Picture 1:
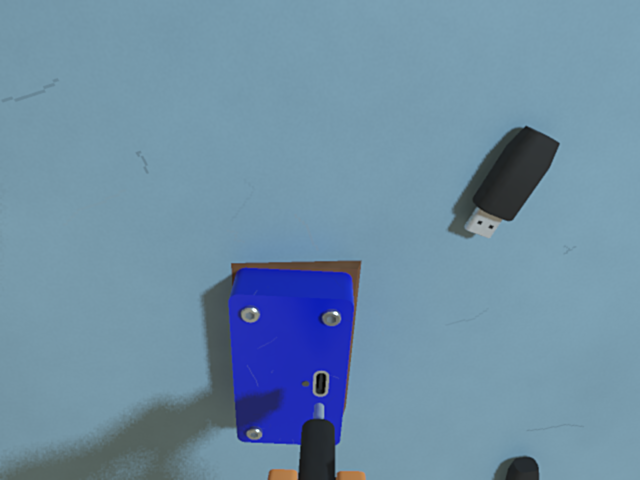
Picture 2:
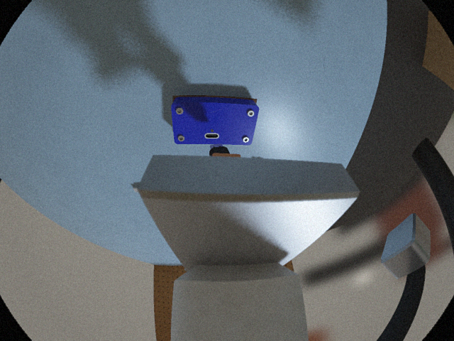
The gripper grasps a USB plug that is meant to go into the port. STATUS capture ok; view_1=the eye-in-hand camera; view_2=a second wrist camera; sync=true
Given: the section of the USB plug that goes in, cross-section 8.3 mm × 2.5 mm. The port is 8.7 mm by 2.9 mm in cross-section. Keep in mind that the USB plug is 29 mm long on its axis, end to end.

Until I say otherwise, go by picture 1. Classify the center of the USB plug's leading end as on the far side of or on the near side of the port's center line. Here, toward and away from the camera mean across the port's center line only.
near side

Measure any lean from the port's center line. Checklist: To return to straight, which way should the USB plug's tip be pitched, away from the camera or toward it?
The tip should be pitched 9° toward the camera.

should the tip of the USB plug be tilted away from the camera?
no
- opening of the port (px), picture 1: (320, 383)
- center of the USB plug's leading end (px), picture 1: (318, 415)
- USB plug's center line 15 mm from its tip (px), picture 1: (317, 462)
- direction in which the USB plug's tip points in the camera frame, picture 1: [0.02, -0.37, 0.93]
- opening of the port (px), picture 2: (211, 135)
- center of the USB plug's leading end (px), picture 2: (216, 145)
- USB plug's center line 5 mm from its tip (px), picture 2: (217, 150)
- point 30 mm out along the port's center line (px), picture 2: (213, 163)
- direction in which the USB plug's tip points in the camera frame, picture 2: [-0.26, -0.66, 0.70]
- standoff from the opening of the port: 12.7 mm
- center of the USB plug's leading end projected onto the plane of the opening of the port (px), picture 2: (215, 135)
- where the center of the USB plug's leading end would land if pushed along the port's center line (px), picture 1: (319, 377)
